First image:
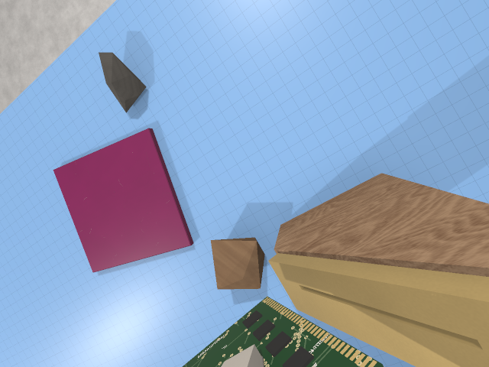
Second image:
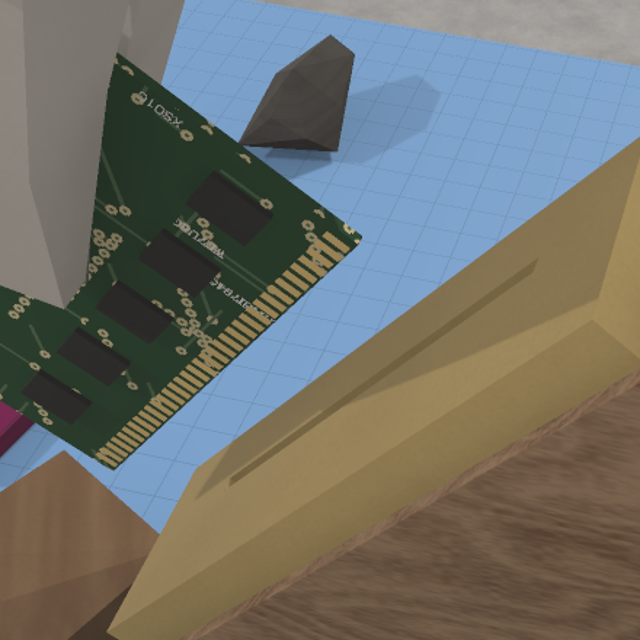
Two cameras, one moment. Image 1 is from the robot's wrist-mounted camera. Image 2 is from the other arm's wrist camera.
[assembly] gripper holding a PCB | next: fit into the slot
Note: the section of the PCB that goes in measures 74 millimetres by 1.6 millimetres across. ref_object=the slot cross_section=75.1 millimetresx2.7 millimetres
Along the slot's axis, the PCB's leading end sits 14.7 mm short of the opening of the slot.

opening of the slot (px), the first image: [356, 305]
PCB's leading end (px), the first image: [305, 319]
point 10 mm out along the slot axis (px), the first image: [339, 323]
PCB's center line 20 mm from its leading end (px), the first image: [267, 356]
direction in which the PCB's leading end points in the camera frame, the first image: [0.80, -0.47, 0.37]
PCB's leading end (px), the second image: [222, 368]
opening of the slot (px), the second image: [361, 388]
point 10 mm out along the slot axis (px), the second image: [303, 346]
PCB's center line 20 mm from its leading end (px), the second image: [100, 285]
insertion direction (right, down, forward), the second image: [0.72, 0.60, 0.35]
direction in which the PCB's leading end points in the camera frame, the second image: [0.75, 0.58, 0.32]
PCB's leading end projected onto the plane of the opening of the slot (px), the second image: [305, 427]
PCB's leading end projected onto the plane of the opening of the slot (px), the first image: [329, 296]
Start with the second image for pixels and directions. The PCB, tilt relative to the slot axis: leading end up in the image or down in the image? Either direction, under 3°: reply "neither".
neither
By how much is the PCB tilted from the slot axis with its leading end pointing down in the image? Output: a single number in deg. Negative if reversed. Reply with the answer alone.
-1
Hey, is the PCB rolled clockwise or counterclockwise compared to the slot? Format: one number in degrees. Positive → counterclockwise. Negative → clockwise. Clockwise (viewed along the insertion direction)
0
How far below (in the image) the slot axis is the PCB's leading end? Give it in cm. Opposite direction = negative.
0.9
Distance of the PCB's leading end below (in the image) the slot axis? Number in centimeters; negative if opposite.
0.9
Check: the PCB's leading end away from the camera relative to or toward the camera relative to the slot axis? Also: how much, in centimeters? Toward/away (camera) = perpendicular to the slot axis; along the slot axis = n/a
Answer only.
away, 1.2 cm
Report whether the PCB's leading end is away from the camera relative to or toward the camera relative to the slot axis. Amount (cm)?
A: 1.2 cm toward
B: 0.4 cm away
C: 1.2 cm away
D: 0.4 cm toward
C
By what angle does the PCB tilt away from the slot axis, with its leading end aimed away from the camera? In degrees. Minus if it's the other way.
-2
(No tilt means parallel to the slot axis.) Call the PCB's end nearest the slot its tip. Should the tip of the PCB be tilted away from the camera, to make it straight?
Yes
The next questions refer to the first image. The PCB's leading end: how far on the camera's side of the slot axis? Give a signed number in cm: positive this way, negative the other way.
-1.2
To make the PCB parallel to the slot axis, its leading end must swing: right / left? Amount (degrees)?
left, 1°
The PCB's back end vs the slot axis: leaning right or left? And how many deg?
left, 1°
